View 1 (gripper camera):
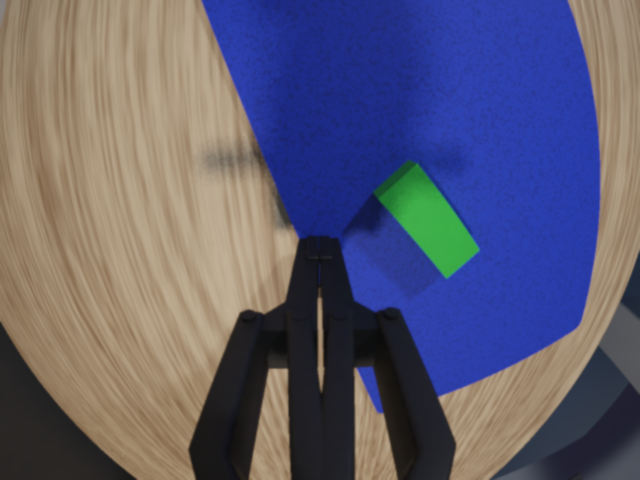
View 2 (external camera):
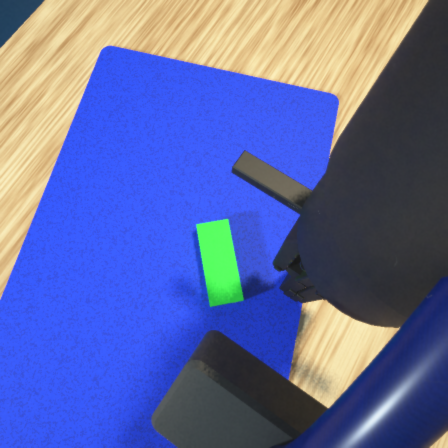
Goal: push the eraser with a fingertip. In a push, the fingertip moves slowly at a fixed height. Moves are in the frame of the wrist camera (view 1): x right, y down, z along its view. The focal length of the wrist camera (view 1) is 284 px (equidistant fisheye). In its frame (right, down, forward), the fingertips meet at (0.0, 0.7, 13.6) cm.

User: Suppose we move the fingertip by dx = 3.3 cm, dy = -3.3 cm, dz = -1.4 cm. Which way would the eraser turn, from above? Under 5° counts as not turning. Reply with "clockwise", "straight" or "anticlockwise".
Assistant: clockwise
